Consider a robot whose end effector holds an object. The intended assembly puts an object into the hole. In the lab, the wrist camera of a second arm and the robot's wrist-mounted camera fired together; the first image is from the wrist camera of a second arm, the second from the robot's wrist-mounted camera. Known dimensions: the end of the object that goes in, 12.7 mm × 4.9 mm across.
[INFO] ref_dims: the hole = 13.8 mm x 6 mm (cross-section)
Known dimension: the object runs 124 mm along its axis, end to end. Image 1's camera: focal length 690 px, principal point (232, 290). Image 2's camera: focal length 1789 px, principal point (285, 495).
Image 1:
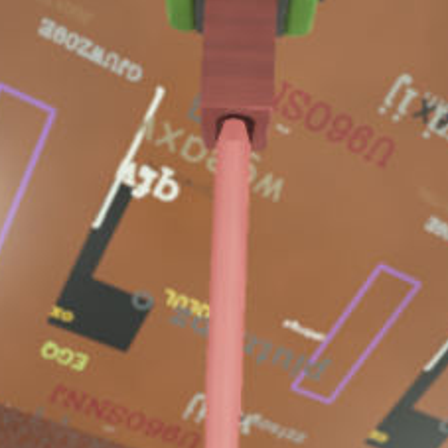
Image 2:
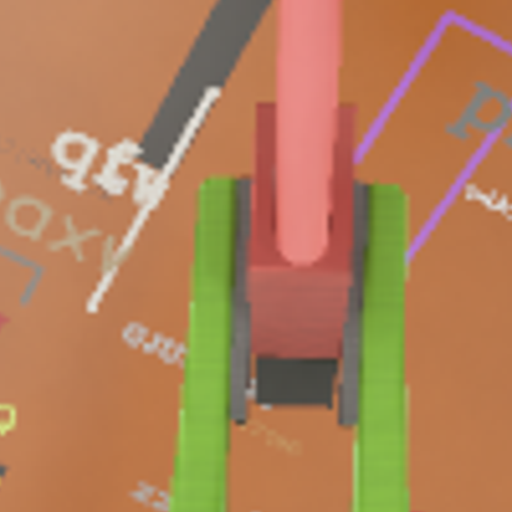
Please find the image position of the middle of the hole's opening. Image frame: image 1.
(235, 131)

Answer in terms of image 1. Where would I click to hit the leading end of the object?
(234, 127)

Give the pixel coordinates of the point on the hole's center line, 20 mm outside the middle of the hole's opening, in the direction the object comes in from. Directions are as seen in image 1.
(229, 255)

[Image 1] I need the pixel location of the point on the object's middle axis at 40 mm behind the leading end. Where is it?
(223, 392)

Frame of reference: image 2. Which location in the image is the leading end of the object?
(303, 218)

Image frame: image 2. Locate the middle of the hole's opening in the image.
(303, 186)

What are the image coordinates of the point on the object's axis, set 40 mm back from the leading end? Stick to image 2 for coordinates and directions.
(309, 40)

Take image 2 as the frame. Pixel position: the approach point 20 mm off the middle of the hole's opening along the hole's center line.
(306, 112)

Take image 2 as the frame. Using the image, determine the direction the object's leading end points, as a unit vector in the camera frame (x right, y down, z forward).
[0.00, 0.21, 0.98]

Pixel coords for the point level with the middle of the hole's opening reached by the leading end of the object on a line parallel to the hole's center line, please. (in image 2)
(303, 221)

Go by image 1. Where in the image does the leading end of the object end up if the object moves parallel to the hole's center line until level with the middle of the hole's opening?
(234, 121)

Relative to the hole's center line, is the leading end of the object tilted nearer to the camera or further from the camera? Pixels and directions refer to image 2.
nearer

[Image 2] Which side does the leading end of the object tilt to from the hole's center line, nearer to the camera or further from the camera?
nearer

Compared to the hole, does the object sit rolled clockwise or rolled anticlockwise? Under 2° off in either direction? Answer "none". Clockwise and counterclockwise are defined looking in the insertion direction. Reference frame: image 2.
none

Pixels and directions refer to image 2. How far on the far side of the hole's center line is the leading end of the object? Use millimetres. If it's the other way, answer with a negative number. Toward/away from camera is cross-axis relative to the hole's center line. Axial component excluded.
-4

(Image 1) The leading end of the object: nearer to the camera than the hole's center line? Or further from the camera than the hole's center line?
nearer

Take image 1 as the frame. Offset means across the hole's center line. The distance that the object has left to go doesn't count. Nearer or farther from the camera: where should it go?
farther
